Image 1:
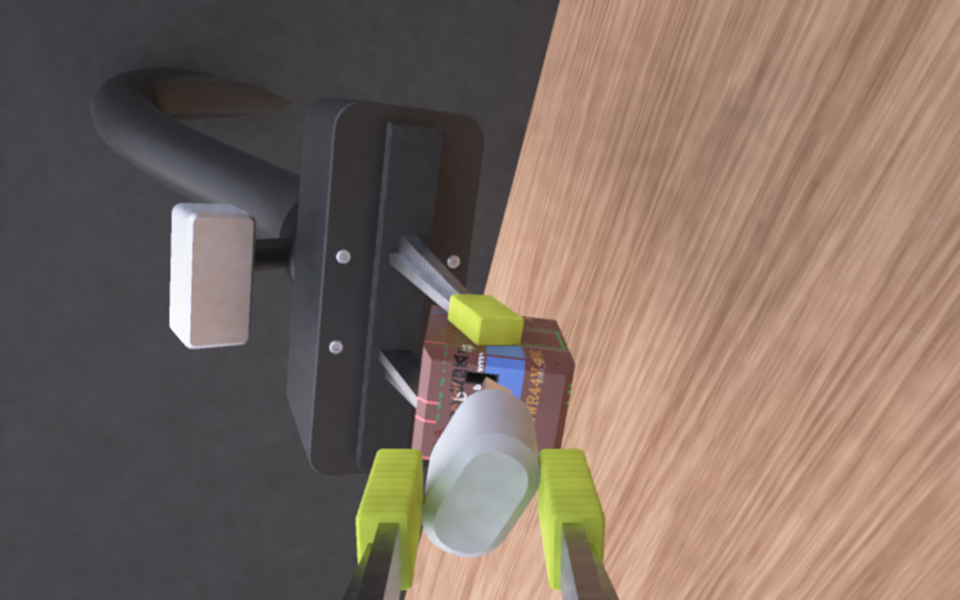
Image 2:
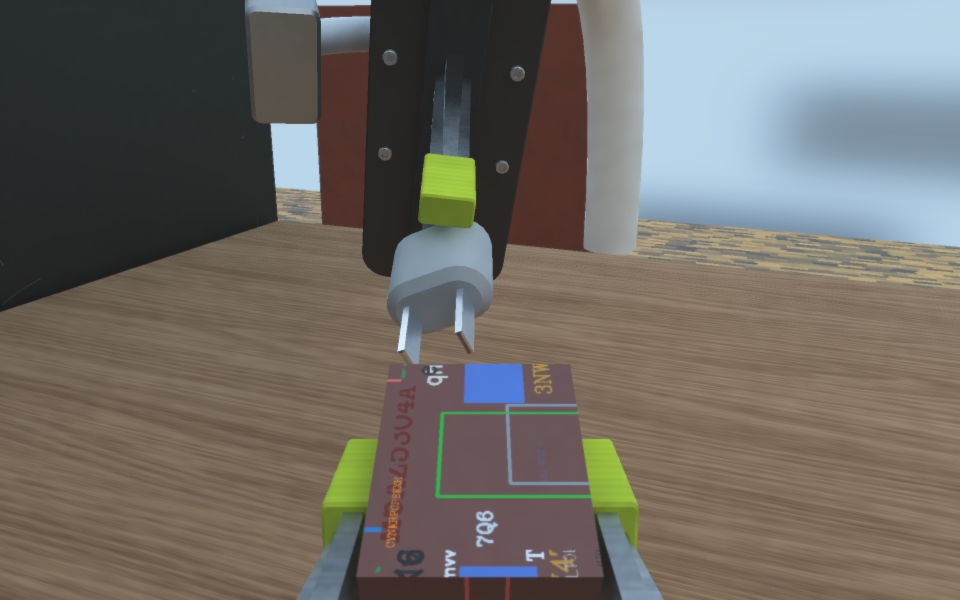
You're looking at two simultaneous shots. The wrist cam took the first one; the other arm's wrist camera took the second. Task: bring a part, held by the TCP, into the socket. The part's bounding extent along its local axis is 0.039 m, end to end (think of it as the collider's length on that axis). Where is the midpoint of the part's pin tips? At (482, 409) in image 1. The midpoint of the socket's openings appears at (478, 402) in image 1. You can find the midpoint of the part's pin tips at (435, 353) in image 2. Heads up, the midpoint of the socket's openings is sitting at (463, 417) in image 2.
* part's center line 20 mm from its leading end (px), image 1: (481, 451)
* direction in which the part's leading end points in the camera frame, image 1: [0.01, -0.25, 0.97]
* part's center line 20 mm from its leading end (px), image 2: (440, 293)
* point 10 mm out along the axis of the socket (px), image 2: (464, 380)
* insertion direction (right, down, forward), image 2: [0.00, 0.59, -0.81]
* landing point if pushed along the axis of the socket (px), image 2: (430, 416)
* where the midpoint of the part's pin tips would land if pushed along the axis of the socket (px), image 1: (480, 380)
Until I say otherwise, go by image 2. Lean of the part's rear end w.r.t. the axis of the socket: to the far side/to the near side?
near side
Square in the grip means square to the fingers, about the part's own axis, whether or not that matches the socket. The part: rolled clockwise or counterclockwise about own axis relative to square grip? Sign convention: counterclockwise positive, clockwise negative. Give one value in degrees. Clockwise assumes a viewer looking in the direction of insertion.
-30
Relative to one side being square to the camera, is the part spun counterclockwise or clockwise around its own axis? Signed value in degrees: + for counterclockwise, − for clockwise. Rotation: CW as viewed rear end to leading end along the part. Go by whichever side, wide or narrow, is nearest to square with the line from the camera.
-28
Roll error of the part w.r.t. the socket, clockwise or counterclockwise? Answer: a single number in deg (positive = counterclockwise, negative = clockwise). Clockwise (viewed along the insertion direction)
-23
